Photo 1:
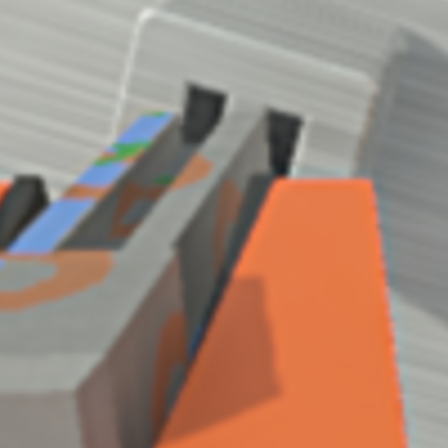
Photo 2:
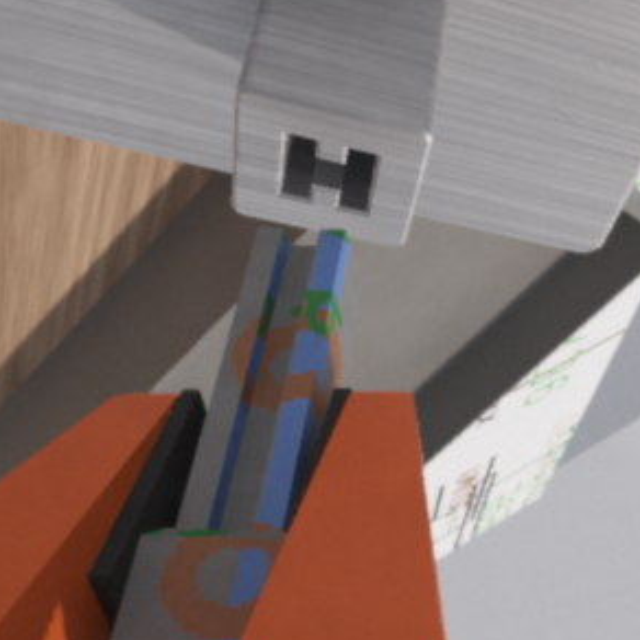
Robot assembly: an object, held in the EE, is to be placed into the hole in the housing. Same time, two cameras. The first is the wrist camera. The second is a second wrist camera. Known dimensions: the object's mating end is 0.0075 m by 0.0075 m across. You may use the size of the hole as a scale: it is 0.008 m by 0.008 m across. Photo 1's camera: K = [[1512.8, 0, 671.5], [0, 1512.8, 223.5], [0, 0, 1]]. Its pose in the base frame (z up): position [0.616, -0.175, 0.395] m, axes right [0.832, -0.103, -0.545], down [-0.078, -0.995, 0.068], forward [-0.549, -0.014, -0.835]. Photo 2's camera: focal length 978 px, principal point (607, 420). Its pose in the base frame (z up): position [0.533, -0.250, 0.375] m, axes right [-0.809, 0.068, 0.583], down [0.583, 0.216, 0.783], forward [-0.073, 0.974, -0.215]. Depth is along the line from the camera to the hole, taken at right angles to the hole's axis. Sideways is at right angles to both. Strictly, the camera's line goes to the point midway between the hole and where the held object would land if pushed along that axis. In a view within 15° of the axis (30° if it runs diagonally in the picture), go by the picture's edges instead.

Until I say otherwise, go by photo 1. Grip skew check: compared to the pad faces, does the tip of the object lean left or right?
Left
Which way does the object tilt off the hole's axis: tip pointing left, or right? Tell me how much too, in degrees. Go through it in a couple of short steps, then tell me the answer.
Tip at (210, 168)
30 mm back along its center line: (69, 362)
If it were straight, that would be at (50, 353)
The difference has a component of 17.7 px right
At about 22.57 px/mm, that's 17.7 / 22.57 = 0.8 mm
Its rear end leans asin(0.8 / 30) = 2° that way, so its tip points left
So: 2° left
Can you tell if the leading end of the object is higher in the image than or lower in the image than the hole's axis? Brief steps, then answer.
Tip at (210, 168), hole at (233, 156)
Gap along the axis ≈ 8.1 mm
Pushed straight in, it lands at (238, 136)
Its miss has a component of 20.4 px toward the top of the picture
Scale that way ≈ 14.04 px/mm
Offset = 20.4 / 14.04 = 1.5 mm
So: Higher
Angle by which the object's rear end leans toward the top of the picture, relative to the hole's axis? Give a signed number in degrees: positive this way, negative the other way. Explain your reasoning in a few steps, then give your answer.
Tip at (210, 168)
30 mm back along its center line: (69, 362)
If it were straight, that would be at (50, 353)
The difference has a component of 10.2 px toward the bottom of the picture
At about 20.65 px/mm, that's 10.2 / 20.65 = 0.5 mm
Its rear end leans asin(0.5 / 30) = 1° that way, so its tip points toward the top of the picture
So: -1
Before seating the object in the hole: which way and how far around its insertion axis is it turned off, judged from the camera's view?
counterclockwise 19°
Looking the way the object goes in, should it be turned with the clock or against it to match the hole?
With it
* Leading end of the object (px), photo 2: (312, 255)
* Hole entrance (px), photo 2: (327, 176)
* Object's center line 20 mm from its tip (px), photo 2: (267, 450)
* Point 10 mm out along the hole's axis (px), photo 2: (311, 261)
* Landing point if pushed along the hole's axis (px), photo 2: (325, 187)
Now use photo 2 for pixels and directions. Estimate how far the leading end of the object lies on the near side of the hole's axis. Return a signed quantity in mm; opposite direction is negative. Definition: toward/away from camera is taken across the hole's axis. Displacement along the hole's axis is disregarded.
-1.5
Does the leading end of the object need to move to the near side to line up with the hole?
Yes
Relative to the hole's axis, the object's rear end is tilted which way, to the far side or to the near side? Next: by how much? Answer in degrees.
0°
